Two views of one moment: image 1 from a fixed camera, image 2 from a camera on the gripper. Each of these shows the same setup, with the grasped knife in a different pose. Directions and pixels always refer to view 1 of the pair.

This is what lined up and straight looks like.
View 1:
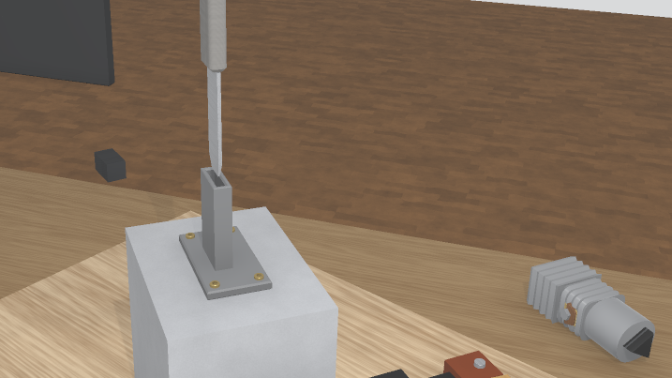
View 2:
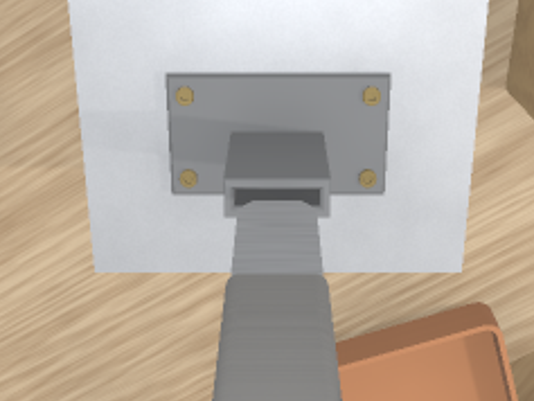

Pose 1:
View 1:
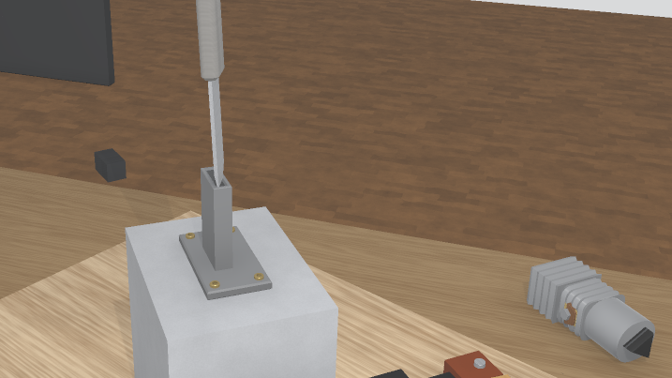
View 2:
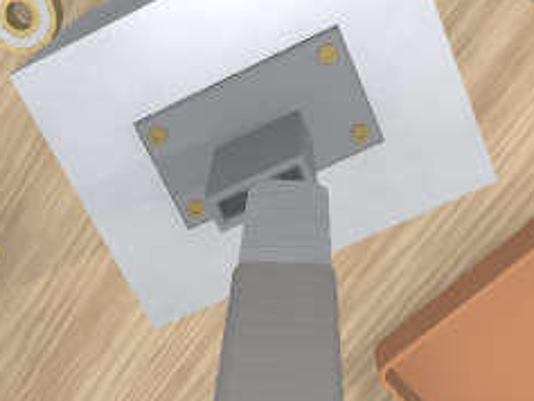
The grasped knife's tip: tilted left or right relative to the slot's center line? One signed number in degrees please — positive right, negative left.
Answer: +2.5

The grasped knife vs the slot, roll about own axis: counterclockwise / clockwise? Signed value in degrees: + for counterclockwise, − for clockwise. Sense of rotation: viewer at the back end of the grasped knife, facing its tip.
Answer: -24.8
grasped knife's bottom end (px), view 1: [220, 182]
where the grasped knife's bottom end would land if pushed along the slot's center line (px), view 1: [220, 182]
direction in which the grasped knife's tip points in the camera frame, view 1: [0.03, 0.94, 0.35]

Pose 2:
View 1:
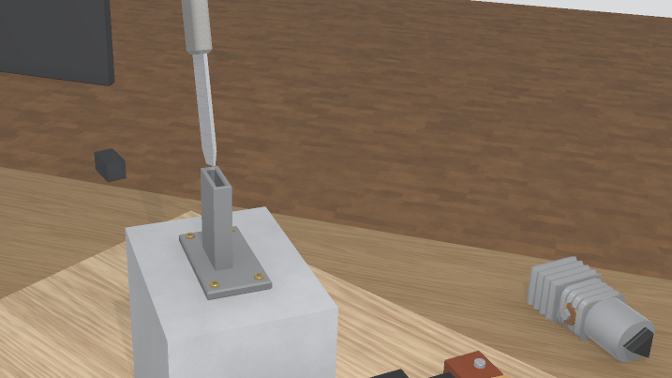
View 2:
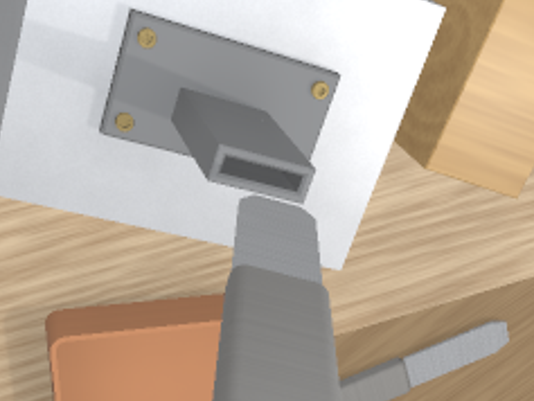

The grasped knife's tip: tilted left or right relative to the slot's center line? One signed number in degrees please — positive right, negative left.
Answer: +4.5

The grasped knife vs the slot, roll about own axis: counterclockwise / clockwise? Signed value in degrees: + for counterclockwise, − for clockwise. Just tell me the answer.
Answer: +4.0
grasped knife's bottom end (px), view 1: [210, 164]
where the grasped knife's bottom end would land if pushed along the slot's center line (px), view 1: [211, 179]
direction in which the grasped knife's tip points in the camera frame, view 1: [0.09, 0.99, 0.11]

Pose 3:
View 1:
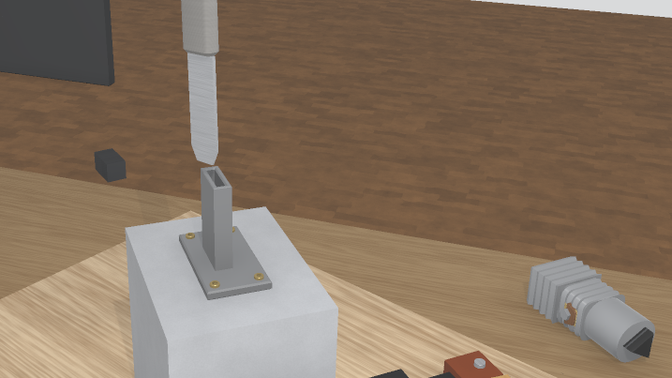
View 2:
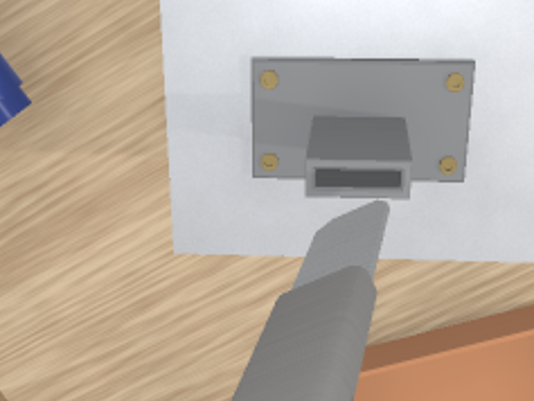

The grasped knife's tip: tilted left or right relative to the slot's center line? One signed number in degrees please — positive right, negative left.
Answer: +0.9

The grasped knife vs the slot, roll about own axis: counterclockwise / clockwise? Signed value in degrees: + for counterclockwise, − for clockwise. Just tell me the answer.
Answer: +26.7
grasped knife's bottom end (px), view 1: [205, 162]
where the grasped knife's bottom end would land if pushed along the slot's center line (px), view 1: [205, 178]
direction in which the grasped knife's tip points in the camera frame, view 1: [0.01, 0.96, 0.29]
